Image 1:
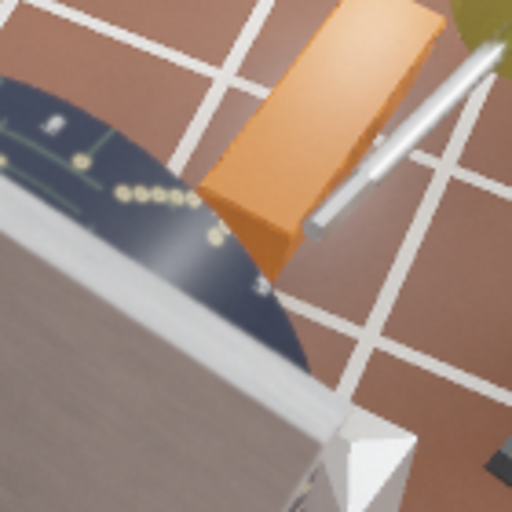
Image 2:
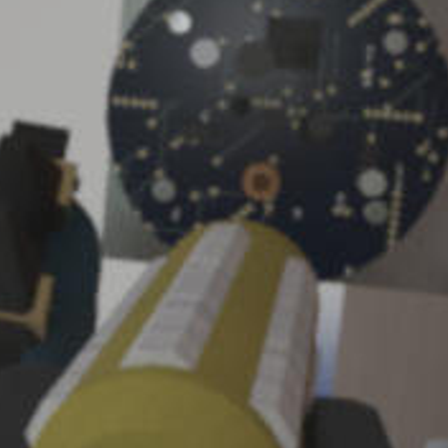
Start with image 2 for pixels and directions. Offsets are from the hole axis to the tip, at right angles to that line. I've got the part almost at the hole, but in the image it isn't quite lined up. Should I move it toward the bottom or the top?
top
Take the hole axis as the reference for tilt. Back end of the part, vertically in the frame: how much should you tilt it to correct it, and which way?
4°, up
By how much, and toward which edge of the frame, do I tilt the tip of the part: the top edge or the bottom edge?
4° toward the bottom edge
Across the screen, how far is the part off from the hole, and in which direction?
0.9 mm to the right
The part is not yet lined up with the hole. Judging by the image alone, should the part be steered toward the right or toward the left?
Toward the left
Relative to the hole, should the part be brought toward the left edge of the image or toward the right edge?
It should be brought toward the left edge.
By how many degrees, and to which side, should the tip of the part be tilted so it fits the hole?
6° to the left
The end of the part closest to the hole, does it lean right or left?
It leans right.
